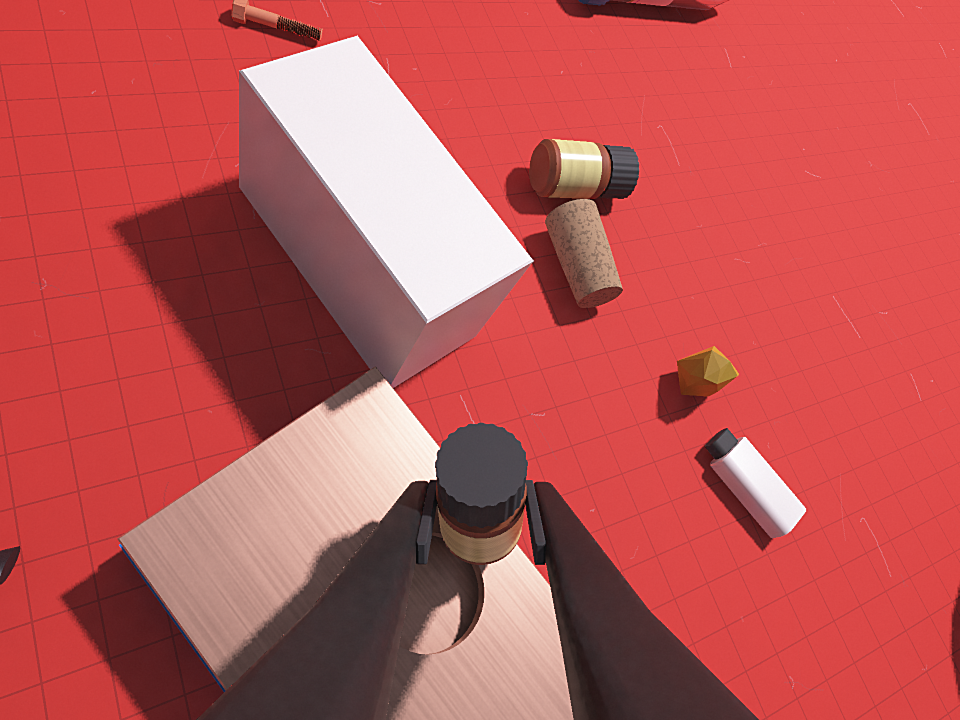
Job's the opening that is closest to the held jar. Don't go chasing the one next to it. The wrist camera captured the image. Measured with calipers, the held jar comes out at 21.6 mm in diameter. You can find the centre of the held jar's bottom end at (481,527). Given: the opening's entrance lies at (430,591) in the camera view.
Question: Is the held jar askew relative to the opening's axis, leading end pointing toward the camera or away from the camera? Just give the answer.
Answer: away

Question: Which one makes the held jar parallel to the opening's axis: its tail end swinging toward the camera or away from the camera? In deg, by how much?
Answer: away, 13°

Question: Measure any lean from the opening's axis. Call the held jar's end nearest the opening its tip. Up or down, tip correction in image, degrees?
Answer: Up 18°

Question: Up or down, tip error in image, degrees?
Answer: Down 18°

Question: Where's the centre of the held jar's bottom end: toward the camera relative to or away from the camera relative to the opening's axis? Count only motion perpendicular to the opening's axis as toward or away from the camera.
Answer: away

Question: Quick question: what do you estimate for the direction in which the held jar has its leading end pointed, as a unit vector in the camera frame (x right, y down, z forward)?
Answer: [0.00, 0.58, 0.81]

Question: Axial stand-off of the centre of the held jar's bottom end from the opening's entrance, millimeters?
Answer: Unclear when looking along the axis: roughly 0 to 17 mm. A look from the side would help.

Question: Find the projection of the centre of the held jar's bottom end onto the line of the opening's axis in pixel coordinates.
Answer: (434,590)

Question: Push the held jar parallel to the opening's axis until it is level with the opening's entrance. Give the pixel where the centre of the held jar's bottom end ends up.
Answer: (476,529)

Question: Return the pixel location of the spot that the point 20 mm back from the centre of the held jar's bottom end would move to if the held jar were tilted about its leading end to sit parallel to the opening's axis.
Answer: (507,514)
